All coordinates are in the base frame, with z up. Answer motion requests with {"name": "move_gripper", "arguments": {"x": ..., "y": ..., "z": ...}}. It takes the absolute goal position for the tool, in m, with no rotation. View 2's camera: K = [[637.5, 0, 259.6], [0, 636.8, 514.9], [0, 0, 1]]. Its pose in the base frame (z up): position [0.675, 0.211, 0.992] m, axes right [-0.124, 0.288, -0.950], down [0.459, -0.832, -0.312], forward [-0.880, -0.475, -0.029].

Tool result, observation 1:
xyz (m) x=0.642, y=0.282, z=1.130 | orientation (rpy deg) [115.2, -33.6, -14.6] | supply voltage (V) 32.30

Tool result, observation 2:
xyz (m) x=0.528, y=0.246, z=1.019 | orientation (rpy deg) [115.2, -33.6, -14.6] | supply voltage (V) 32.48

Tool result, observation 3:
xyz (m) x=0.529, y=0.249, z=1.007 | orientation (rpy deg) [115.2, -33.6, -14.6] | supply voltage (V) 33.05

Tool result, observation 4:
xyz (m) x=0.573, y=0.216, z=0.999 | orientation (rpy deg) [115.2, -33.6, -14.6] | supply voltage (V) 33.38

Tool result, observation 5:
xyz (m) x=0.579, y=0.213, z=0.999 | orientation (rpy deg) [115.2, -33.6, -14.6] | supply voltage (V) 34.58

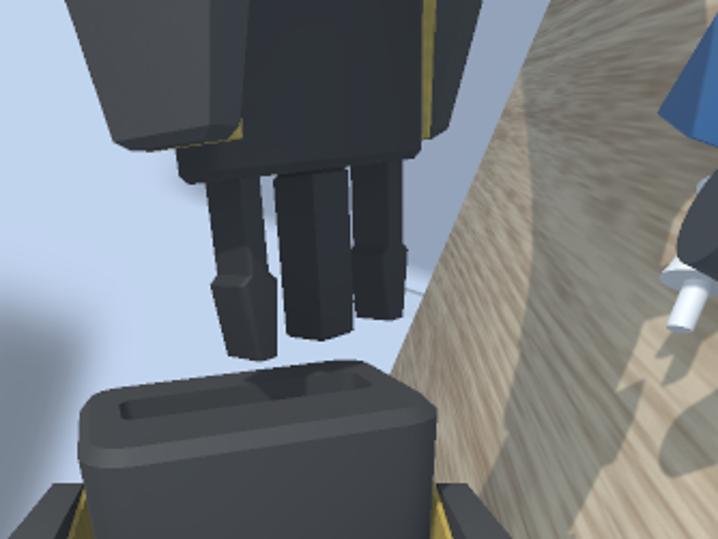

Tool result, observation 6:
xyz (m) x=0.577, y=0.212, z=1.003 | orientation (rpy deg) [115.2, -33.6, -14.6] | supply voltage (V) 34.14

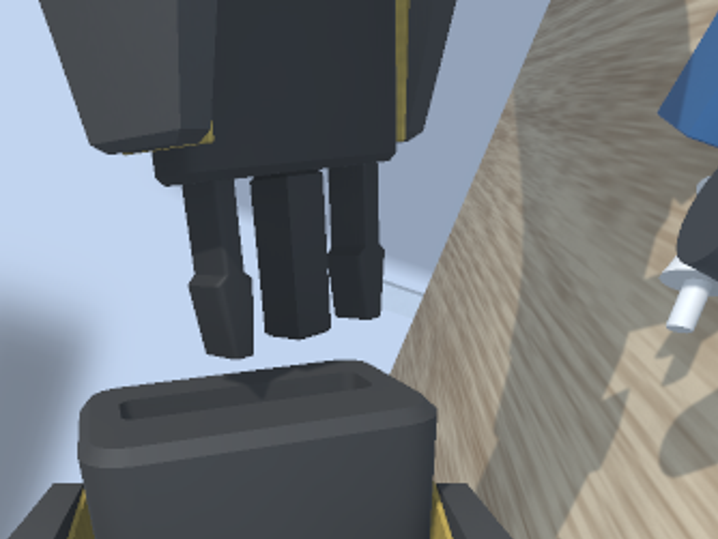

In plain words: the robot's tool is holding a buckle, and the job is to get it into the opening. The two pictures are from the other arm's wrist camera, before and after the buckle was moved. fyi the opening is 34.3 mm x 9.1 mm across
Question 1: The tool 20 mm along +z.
{"name": "move_gripper", "arguments": {"x": 0.577, "y": 0.212, "z": 1.023}}
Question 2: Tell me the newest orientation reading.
[115.2, -33.6, -14.6]
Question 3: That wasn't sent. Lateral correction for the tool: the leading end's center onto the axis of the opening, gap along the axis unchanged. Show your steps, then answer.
Now at x=0.577, y=0.212, z=1.003
Move by x=0.014, y=-0.002, z=0.006
x: 0.577 + 0.014 = 0.591
y: 0.212 - 0.002 = 0.210
z: 1.003 + 0.006 = 1.009
Final answer: {"name": "move_gripper", "arguments": {"x": 0.591, "y": 0.210, "z": 1.009}}
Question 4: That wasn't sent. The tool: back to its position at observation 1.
{"name": "move_gripper", "arguments": {"x": 0.642, "y": 0.282, "z": 1.130}}
